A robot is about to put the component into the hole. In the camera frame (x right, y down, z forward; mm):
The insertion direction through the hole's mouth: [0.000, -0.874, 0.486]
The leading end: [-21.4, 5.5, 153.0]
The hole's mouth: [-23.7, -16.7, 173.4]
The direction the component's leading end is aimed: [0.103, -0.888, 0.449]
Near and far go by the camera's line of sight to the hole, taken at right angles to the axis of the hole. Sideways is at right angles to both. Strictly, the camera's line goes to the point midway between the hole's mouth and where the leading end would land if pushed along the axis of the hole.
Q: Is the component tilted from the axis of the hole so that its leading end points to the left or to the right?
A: Right

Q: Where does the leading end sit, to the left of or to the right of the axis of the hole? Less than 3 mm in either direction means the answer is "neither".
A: neither

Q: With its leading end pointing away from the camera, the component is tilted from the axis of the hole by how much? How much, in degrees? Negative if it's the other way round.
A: -3.2

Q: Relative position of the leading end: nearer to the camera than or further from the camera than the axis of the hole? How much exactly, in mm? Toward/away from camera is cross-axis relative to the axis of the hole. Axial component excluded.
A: 7.4 mm nearer
